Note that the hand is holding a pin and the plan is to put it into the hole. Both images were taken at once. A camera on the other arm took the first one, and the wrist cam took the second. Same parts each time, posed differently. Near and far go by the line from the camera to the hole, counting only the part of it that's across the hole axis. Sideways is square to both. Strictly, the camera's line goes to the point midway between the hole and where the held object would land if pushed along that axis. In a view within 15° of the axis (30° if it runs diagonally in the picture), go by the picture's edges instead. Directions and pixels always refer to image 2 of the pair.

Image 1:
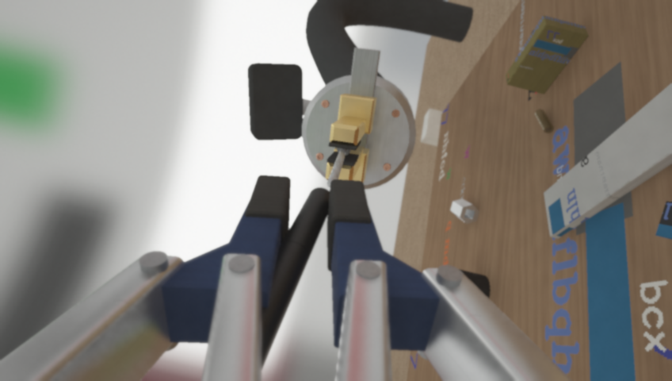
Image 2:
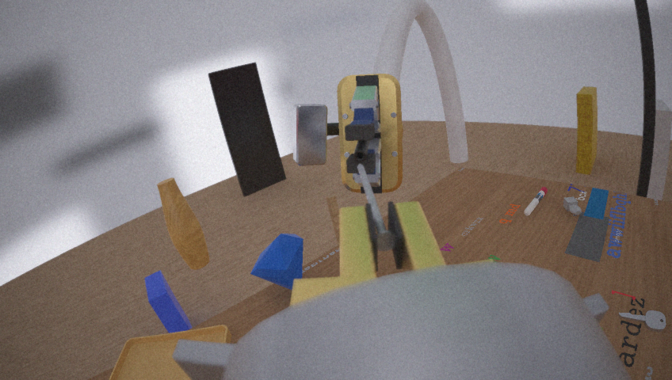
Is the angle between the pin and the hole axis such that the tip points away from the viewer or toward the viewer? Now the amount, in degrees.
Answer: 9° away
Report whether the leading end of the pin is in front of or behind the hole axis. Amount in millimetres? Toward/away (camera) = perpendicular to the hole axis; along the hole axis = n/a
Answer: 0.8 mm behind
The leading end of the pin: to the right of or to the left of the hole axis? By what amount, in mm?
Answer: 0.9 mm right
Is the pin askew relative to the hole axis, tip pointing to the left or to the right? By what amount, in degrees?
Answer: 10° left
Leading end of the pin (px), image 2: (359, 164)

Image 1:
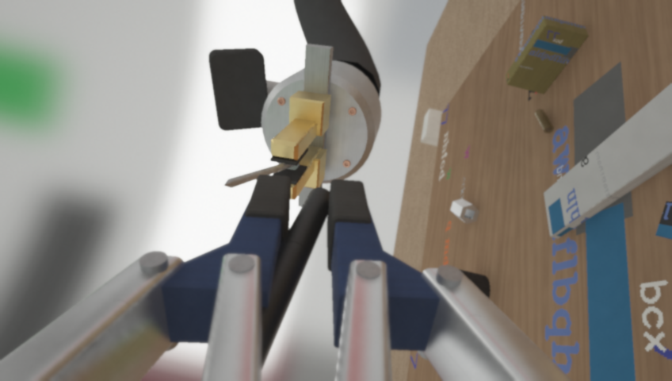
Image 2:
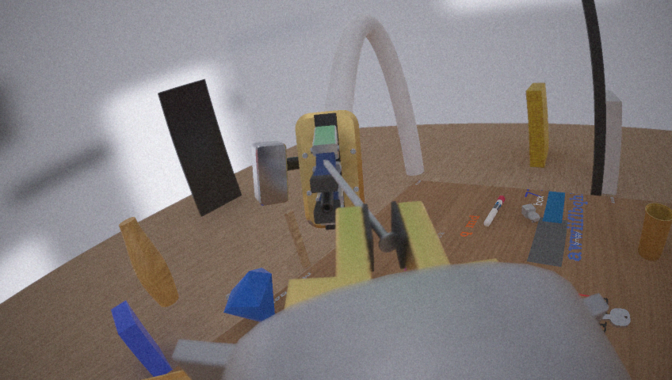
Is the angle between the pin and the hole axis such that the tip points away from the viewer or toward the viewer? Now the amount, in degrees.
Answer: 3° away
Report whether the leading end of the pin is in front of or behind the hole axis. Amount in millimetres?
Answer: 31.2 mm in front
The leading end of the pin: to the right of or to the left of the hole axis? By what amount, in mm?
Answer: 3.3 mm left
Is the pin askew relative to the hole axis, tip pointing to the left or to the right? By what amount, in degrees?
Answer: 17° left
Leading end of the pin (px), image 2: (324, 160)

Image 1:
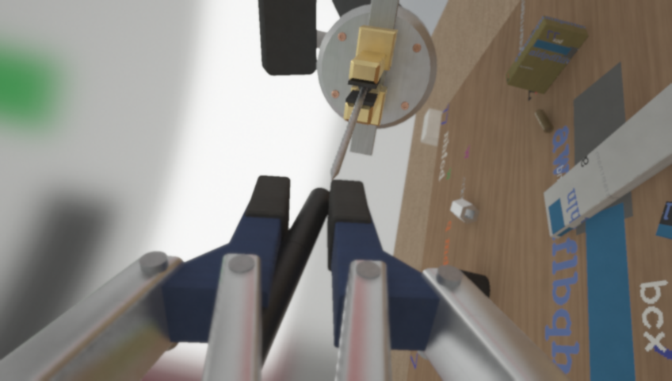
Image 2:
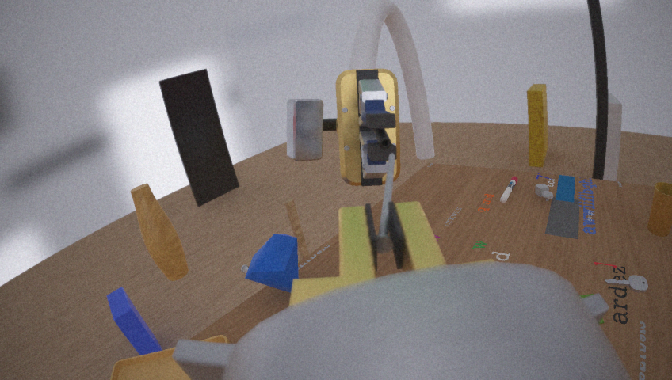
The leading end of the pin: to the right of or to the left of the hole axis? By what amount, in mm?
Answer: 1.4 mm right
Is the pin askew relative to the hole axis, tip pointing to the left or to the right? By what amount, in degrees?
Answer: 11° right
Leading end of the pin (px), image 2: (392, 153)
